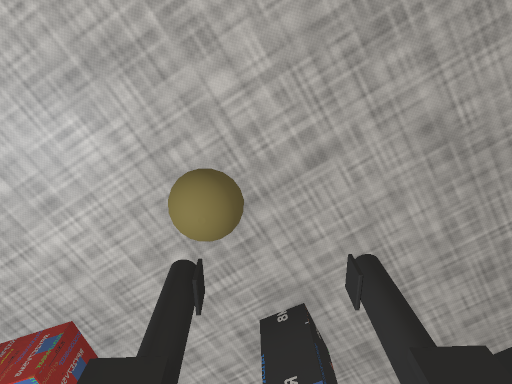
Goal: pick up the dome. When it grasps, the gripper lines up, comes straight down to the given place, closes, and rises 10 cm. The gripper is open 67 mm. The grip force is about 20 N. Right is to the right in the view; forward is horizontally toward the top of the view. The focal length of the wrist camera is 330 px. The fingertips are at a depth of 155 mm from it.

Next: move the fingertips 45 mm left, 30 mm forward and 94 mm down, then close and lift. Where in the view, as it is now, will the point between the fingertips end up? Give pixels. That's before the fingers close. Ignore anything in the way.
(202, 158)

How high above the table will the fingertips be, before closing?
21 mm

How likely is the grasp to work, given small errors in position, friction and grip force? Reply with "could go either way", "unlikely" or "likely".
unlikely
